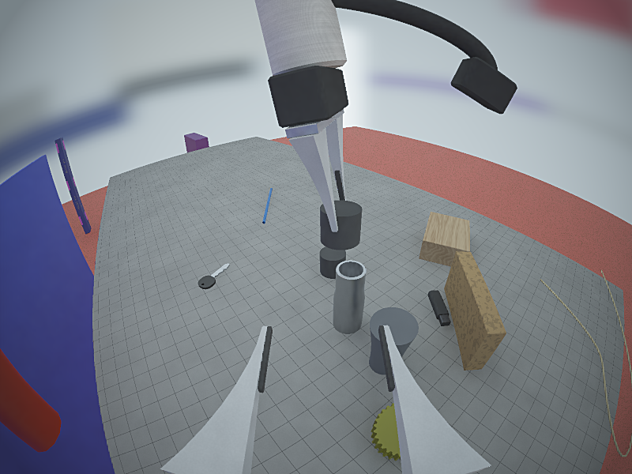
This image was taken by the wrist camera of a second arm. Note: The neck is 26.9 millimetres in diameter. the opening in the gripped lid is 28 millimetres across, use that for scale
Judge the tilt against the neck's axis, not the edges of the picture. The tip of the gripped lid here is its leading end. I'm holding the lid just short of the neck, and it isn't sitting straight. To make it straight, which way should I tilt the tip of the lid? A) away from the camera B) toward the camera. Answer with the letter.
A
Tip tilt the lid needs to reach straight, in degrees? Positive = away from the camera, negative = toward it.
+3°
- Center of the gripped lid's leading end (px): [340, 239]
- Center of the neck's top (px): [351, 269]
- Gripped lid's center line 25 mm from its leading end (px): [341, 212]
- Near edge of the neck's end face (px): [350, 278]
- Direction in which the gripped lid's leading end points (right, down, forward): [0.01, 0.88, 0.48]
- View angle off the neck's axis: 51°
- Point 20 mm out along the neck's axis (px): [352, 250]
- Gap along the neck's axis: 29.5 mm
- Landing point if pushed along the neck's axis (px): [339, 267]
